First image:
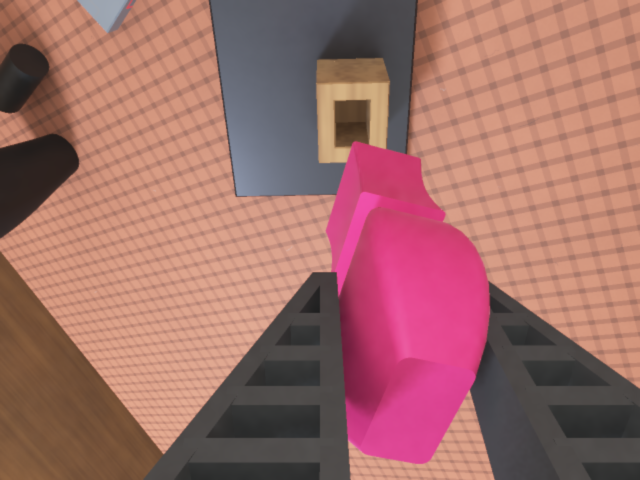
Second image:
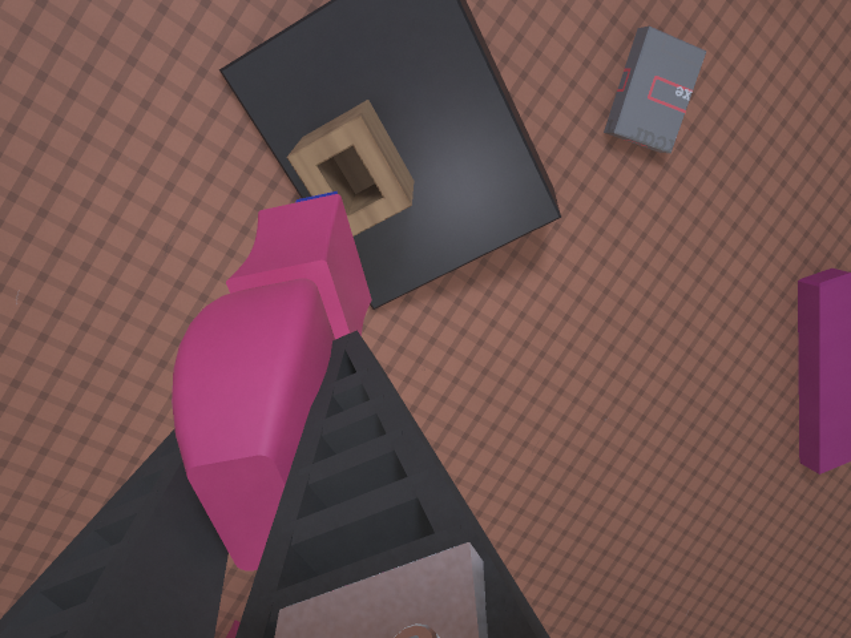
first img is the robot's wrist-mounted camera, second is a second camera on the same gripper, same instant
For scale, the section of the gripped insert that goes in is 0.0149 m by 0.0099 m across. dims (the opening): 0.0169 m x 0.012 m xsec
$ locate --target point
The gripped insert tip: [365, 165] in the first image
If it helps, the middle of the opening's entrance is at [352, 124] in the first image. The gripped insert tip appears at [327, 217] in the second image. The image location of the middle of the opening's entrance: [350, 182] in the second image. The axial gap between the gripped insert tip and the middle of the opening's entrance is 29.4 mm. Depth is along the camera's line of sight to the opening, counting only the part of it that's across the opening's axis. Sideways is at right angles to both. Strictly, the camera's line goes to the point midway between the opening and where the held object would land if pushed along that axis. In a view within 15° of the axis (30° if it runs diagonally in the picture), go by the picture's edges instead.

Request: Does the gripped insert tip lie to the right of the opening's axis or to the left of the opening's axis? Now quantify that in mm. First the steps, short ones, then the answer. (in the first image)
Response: Leading end at [365, 165], opening at [352, 124]
Gap along the axis ≈ 29.4 mm
Pushed straight in, it lands at [359, 126]
Its miss has a component of 6.9 px to the right
Scale that way ≈ 2.92 px/mm
Offset = 6.9 / 2.92 = 2.4 mm
Answer: Right, 2.4 mm

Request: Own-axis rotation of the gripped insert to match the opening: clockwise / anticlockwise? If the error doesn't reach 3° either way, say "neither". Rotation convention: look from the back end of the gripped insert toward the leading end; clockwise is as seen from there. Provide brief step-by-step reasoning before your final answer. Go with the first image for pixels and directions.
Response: Across its leading end, its midline runs from [353, 162] to [376, 168]
Matched to the opening, that would run from [352, 165] to [377, 164]
So it's rolled about 16° clockwise
Answer: Anticlockwise

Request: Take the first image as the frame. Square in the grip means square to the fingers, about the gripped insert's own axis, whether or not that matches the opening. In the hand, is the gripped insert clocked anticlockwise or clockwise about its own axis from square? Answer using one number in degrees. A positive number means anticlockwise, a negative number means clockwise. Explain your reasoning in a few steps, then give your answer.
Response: Across its leading end, its midline runs from [353, 162] to [376, 168]
Square in the fingers, that would run from [352, 165] to [377, 165]
So it's rolled about 15° clockwise
Answer: -15

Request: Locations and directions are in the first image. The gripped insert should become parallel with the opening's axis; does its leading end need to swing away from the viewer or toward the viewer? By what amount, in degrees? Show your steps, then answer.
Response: If it were straight, the gripped insert would be seen about 27° from end-on
It's seen about 22° from end-on
Its back end leans 27 - 22 = 5° toward the viewer, so its leading end points away from the viewer
Answer: Toward, 5°

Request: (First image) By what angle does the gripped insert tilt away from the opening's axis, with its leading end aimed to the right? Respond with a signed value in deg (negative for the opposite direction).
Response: -1
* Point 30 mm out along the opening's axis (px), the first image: [357, 163]
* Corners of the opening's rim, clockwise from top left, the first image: [334, 101], [370, 100], [369, 146], [335, 147]
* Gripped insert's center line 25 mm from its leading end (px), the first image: [372, 200]
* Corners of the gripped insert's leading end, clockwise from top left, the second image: [306, 199], [335, 193], [347, 233], [319, 239]
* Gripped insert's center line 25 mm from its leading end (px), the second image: [315, 263]
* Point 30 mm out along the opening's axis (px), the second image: [337, 215]
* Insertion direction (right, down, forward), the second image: [0.01, -0.46, 0.89]
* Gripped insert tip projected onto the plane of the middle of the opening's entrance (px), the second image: [341, 184]

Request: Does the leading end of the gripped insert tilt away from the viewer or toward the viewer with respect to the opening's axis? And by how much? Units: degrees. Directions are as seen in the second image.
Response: Toward, 4°
